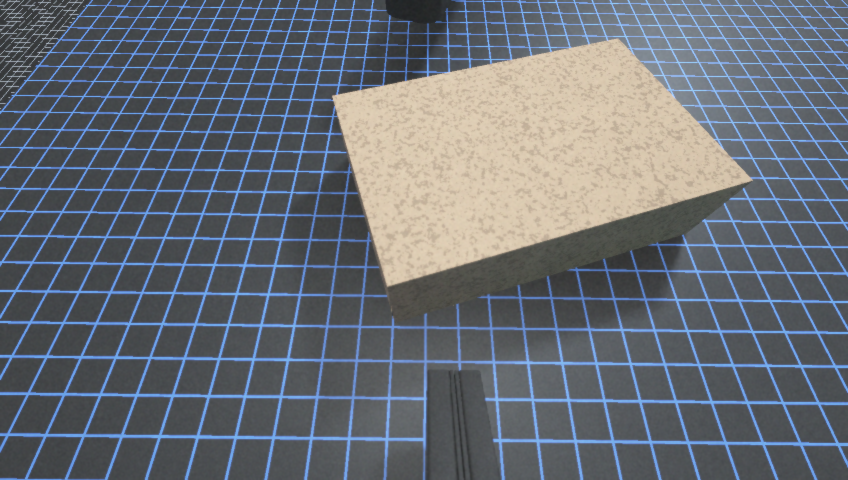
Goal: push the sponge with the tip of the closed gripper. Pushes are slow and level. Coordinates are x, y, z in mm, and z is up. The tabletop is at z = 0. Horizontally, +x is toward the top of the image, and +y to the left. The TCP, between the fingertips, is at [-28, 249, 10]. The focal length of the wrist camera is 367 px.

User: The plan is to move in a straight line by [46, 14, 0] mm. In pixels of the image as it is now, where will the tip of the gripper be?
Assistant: [397, 235]

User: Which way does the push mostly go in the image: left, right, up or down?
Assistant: up

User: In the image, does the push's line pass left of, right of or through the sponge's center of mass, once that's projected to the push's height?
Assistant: Left of it

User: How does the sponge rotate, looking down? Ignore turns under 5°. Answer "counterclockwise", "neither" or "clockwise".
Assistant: clockwise

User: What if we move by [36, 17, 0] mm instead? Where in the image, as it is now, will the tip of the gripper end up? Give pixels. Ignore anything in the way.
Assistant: [385, 265]
